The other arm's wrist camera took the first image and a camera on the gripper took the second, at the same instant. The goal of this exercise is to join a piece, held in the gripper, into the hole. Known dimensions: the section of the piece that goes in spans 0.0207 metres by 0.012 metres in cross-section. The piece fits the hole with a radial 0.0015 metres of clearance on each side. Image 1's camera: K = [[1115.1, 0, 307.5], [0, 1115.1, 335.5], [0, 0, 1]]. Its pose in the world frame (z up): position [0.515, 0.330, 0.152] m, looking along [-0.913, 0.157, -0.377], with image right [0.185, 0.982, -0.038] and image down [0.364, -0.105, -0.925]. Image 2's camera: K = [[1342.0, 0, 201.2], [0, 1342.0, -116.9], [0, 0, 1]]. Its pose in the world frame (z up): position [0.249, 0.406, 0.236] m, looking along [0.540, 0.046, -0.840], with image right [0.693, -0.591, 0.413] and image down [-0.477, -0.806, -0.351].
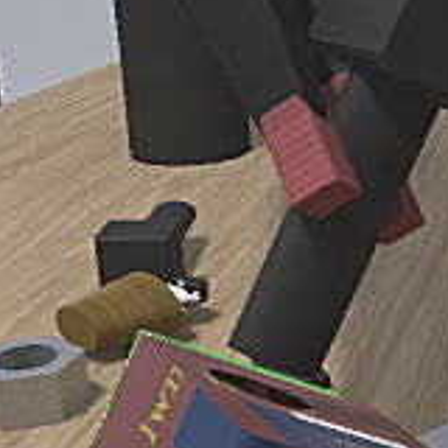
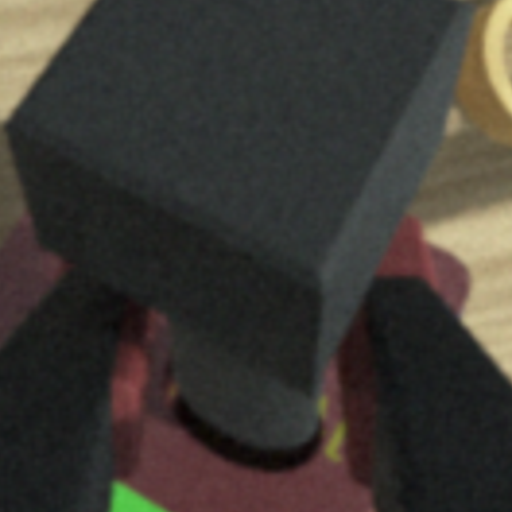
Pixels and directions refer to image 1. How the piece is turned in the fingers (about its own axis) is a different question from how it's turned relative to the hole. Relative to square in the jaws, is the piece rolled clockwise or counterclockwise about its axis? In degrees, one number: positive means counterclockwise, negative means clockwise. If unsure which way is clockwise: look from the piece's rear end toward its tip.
-28
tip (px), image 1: (272, 361)
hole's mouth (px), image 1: (261, 390)
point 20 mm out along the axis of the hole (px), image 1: (302, 297)
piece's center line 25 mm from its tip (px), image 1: (325, 244)
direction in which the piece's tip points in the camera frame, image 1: [-0.41, 0.90, 0.12]
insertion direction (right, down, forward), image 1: [-0.41, 0.90, 0.12]
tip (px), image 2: (244, 391)
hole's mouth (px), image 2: (241, 404)
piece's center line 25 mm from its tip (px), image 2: (245, 321)
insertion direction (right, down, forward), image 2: [0.02, 0.62, 0.78]
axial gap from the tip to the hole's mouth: 6 mm
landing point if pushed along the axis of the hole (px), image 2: (244, 406)
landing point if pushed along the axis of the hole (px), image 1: (259, 389)
